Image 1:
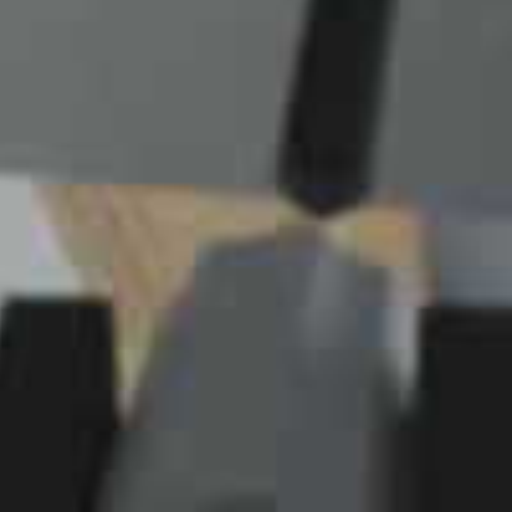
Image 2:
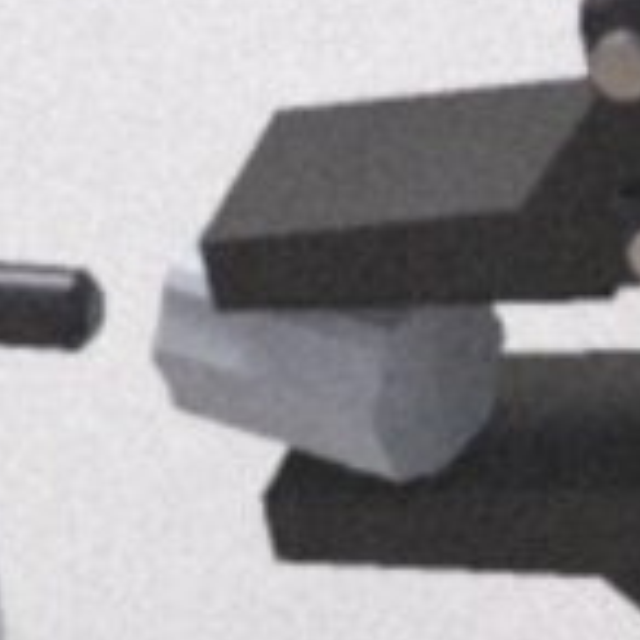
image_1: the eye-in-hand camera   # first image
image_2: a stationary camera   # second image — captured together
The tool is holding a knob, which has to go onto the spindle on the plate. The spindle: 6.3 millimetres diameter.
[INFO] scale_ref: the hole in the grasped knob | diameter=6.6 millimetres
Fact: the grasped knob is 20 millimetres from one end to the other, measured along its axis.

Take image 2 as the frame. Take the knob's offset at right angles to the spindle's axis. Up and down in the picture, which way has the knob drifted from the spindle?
Up
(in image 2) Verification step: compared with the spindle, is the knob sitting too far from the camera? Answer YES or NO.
YES
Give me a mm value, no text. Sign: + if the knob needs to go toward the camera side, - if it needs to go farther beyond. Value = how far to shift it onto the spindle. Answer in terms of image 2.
1.9
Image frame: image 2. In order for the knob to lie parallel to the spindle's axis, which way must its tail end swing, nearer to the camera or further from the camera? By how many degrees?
17 degrees further
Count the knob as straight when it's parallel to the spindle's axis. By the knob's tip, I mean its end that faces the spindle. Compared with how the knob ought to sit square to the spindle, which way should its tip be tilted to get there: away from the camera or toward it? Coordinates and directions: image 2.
Toward it
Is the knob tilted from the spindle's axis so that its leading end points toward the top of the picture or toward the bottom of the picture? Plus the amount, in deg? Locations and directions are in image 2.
10 degrees up
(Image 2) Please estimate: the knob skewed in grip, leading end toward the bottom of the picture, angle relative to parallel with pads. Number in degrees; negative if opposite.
-5
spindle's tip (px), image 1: [320, 197]
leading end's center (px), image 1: [291, 351]
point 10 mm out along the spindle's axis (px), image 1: [294, 356]
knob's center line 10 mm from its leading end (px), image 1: [265, 484]
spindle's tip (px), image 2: [97, 311]
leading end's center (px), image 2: [216, 309]
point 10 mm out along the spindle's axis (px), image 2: [228, 321]
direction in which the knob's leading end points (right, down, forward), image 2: [-0.88, -0.21, 0.43]
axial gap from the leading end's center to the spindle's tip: 8.4 mm
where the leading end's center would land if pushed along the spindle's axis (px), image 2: [106, 301]
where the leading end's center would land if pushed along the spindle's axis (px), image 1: [313, 220]
